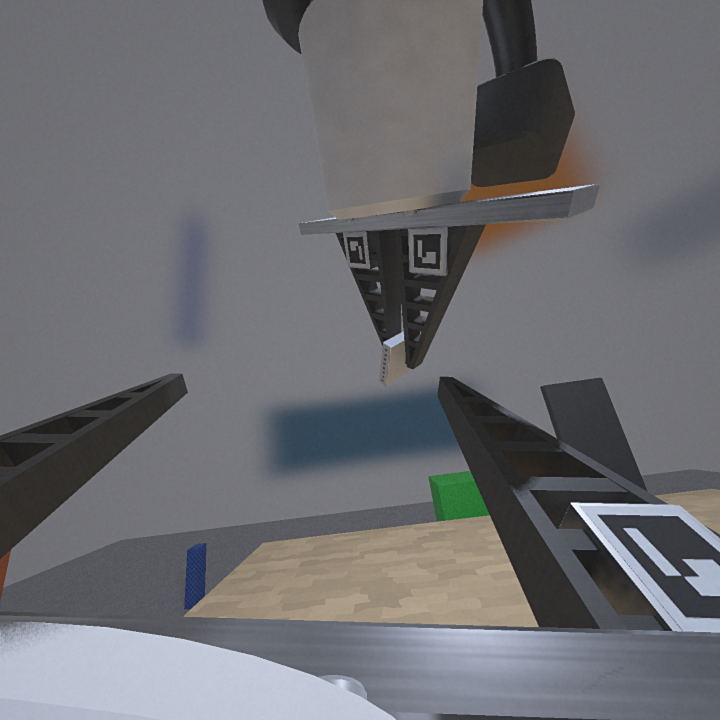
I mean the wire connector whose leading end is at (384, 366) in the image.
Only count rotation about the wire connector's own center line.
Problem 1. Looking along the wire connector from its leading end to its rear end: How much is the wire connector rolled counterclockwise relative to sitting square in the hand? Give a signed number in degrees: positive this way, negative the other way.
-13
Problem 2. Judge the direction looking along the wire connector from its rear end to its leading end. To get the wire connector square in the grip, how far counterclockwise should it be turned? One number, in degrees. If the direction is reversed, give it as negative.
-13
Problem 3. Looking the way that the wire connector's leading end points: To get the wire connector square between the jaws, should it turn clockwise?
Yes
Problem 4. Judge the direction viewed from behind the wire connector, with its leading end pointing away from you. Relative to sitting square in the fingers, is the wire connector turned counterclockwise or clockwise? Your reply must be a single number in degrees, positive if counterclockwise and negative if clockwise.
13
